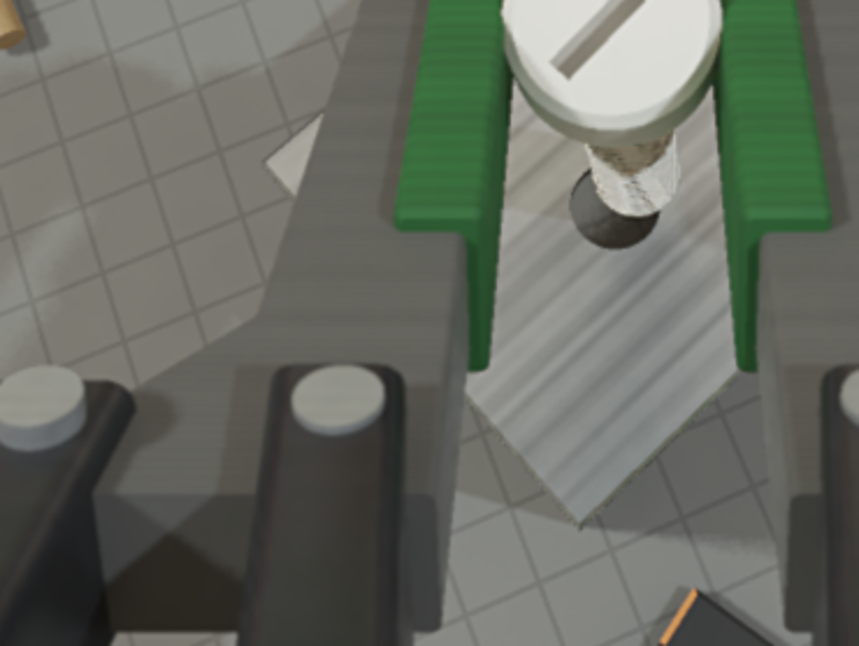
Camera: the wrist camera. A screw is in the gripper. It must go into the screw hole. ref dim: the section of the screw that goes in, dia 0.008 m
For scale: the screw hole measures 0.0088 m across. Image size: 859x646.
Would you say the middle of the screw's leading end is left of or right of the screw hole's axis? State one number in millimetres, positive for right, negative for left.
2.0

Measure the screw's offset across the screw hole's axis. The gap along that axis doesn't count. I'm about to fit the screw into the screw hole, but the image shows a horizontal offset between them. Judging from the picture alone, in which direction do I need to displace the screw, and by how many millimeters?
Left, 2.0 mm.

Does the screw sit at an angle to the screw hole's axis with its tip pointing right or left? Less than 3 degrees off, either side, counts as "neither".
neither

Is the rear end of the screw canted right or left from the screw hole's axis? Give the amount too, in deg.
2 degrees left

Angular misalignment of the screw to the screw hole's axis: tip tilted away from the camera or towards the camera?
Away
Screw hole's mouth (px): (615, 204)
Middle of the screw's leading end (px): (636, 175)
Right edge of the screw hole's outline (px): (660, 204)
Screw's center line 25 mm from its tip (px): (626, 111)
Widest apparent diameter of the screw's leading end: 83 px
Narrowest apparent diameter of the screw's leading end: 81 px
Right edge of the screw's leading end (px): (677, 174)
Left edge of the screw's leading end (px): (595, 176)
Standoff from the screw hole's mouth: 8.5 mm
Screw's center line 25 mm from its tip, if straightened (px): (636, 90)
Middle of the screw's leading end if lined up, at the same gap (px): (614, 180)
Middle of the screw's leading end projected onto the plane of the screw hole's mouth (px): (636, 199)
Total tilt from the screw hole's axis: 5 degrees
